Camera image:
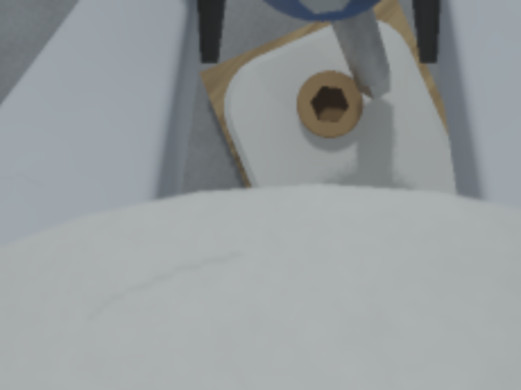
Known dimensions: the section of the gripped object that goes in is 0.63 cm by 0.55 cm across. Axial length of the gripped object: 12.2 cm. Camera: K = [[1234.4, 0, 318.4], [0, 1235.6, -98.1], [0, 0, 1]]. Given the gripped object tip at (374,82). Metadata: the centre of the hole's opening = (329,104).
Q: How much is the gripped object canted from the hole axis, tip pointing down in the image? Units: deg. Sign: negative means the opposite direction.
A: +13.9
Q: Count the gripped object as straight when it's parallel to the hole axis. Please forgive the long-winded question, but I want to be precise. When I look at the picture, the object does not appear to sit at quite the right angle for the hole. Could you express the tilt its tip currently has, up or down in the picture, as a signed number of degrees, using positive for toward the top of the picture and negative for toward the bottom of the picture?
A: -13.9°
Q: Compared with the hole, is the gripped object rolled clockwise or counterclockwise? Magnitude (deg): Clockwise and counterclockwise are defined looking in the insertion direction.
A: clockwise, 23.5 degrees
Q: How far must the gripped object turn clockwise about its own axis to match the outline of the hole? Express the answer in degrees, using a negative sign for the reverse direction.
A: -23.5
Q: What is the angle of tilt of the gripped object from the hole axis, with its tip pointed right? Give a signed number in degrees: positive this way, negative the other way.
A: +5.3
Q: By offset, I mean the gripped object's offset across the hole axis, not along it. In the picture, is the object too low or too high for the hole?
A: It's too high in the picture.
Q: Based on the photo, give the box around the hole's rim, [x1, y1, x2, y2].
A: [311, 86, 348, 122]
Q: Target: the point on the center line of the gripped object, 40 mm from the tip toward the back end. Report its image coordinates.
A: (350,12)
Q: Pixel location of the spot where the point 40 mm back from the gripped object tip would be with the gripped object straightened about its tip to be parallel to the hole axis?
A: (378,83)
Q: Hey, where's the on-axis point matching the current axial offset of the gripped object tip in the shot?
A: (328,105)
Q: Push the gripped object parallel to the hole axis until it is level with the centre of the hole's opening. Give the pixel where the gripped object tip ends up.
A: (374,82)
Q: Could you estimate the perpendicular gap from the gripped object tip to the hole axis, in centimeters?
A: 0.85 cm
